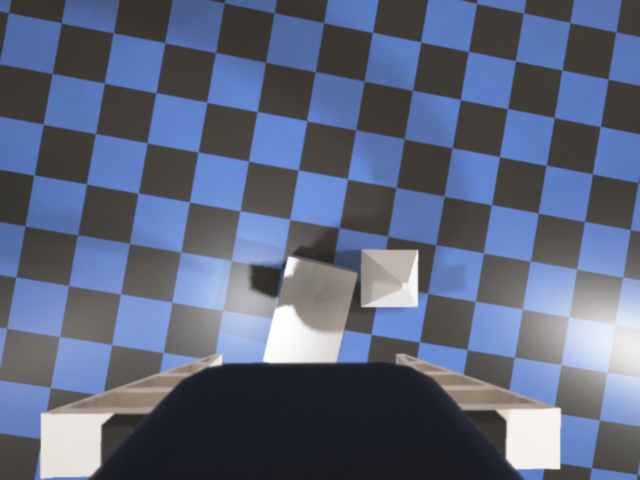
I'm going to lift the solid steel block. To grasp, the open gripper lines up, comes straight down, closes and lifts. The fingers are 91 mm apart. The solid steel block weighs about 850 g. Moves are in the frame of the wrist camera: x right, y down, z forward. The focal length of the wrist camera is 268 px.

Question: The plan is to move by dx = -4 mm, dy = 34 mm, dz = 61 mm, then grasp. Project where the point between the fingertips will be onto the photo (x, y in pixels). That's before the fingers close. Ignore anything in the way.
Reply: (307, 368)

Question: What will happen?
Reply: It slips out as the fingers close.
